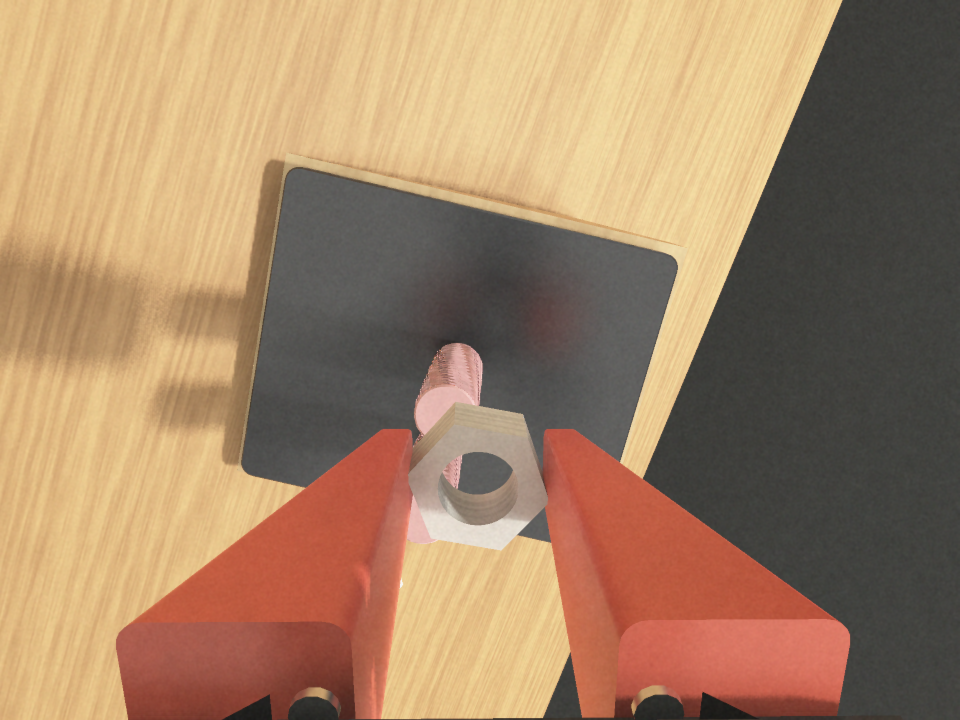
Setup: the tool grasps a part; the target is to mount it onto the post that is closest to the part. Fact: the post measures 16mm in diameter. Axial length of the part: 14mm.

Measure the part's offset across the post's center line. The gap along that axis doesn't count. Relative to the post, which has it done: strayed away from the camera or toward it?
away
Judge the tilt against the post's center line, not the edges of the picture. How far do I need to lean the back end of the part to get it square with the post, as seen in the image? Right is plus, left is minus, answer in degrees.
-3°
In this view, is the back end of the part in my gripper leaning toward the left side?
No
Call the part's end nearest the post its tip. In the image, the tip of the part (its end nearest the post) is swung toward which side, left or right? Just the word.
left
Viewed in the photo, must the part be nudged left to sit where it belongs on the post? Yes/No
Yes
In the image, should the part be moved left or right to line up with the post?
Left
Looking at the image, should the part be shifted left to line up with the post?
Yes
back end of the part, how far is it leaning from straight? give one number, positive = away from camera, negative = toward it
+2°
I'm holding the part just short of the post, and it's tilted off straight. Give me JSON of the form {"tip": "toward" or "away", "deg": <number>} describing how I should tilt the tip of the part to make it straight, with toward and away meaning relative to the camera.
{"tip": "away", "deg": 2}
